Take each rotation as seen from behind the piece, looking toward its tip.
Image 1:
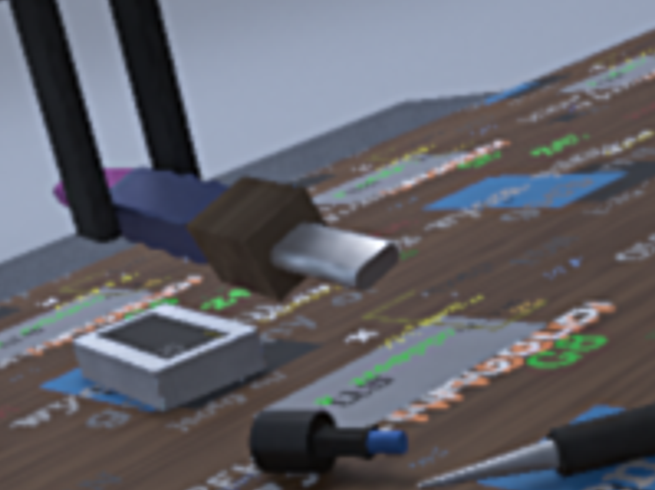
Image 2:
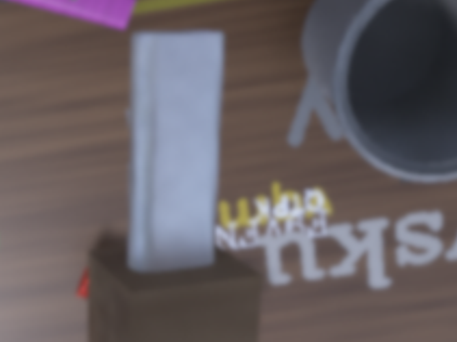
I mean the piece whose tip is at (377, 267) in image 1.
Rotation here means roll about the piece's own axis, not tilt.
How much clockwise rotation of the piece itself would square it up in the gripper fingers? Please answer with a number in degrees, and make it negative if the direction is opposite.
-19
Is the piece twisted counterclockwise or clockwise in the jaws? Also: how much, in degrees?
19° clockwise
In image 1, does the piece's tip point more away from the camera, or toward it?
Toward
